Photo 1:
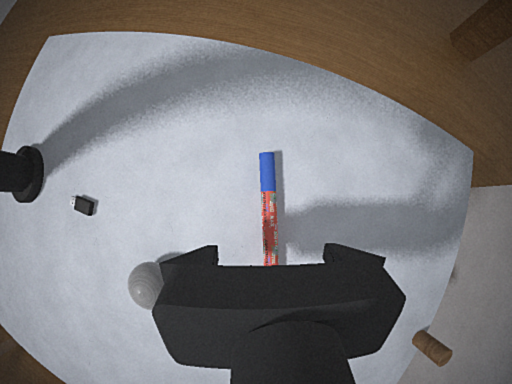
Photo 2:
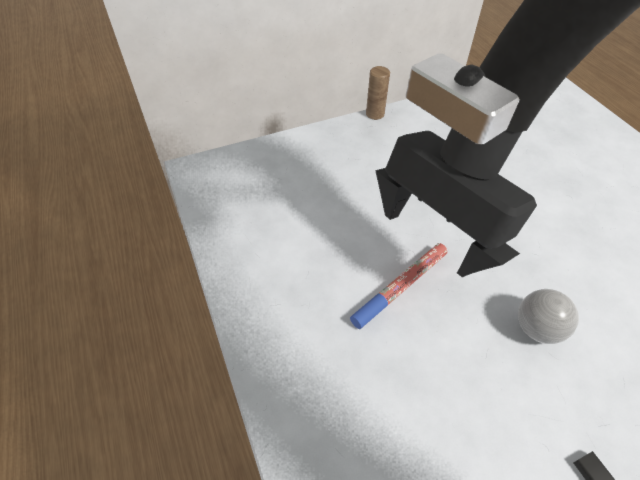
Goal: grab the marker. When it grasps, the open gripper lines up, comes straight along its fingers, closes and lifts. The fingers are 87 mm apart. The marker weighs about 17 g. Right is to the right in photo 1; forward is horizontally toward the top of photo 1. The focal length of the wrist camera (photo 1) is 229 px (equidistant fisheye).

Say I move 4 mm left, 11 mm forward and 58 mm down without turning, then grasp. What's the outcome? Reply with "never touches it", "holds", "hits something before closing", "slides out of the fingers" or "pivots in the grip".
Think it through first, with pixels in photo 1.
Open fingertips: [222, 229] and [304, 229]
Their height above the table: 5 mm
Way in: clear.
The fingers overlap it by 15 mm from their tips.
Width at the pads: 15 mm
Once gripped, the pads press on it head-on.
Weight: about 17 g
Center of mass: [269, 220]
The pads can hold that.
Answer: holds

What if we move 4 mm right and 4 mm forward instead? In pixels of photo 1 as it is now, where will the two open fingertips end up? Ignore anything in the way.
[223, 248] and [328, 246]

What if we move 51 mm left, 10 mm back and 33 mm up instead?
[144, 272] and [265, 277]

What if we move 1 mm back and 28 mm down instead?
[222, 247] and [314, 245]

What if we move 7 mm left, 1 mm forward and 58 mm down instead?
[219, 239] and [300, 239]
